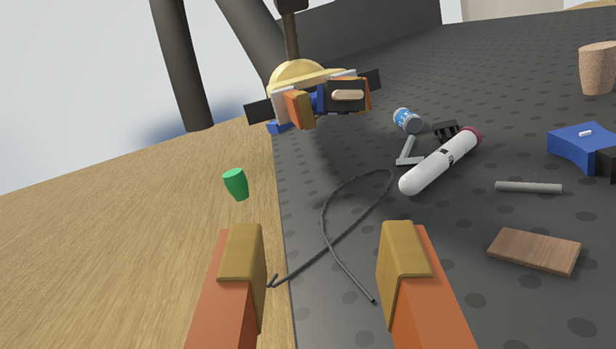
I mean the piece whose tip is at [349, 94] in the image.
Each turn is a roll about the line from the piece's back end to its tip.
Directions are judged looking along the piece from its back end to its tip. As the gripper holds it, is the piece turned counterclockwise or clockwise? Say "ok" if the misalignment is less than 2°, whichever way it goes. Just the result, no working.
Counterclockwise
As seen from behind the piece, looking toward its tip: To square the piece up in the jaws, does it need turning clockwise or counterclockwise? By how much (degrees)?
15° clockwise
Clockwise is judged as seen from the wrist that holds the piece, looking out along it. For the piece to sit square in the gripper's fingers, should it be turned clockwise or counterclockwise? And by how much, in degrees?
15° clockwise
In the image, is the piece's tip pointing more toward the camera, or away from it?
Toward
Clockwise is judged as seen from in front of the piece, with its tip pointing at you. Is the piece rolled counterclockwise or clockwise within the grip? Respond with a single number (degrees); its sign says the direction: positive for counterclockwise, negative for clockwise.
-15
